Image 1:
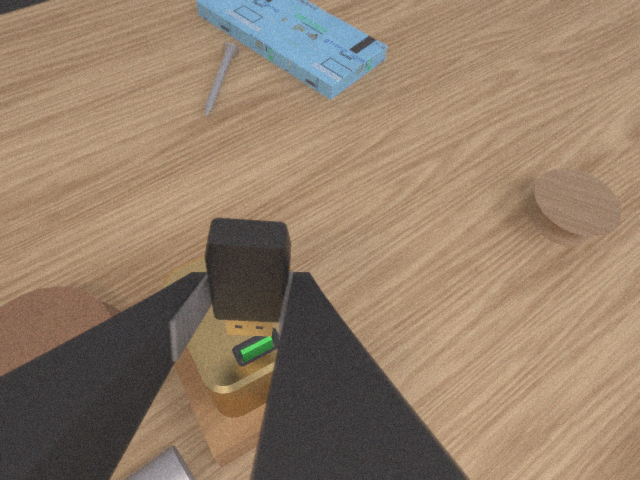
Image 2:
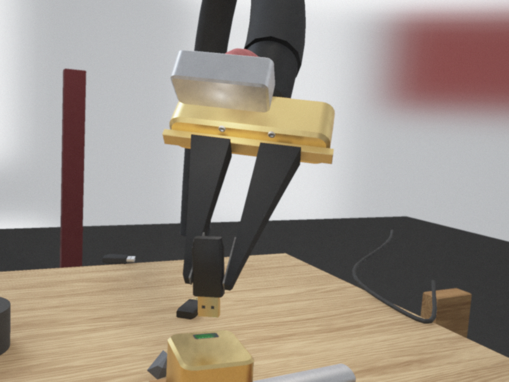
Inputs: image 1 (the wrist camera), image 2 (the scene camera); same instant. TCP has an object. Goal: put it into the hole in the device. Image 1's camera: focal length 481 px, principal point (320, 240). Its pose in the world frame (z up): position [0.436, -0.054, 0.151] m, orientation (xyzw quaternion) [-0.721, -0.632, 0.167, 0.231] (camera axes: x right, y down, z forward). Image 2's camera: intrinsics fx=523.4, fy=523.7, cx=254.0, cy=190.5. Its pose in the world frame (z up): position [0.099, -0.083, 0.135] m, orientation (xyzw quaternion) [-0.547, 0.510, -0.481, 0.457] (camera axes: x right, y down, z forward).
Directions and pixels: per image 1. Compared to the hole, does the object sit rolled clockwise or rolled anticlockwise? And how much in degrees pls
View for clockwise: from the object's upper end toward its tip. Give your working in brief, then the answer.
Across its tip, its midline runs from (227, 327) to (272, 329)
Matched to the hole, that would run from (229, 337) to (269, 318)
So it's rolled about 30° clockwise
So: Clockwise, 30 degrees

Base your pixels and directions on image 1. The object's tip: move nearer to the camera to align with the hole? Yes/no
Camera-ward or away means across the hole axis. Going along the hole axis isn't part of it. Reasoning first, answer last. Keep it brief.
Image 1: tip at (250, 328), hole at (257, 346)
Image 2: tip at (209, 315), hole at (205, 335)
Let g be the gap along the axis, d the offset away from image 1's camera, and s the offset to the right in image 1
s ≈ -1.2 mm
In image 1 it looks 5.2 mm out along the axis: 0.36 g + 0.93 d + 0.01 s = 5.2
In image 2 it looks 11.1 mm out along the axis: 0.92 g - 0.38 d = 11.1
Solving: g = 12.4 mm, d = 0.8 mm
So: Yes
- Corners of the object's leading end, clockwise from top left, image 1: (228, 319), (272, 321), (271, 337), (226, 334)
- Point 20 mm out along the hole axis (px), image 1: (253, 318)
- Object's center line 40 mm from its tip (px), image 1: (248, 247)
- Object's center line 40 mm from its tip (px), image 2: (208, 246)
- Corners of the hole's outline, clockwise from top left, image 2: (194, 335), (215, 333), (217, 336), (196, 338)
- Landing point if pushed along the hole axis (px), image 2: (208, 336)
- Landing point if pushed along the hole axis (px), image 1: (253, 344)
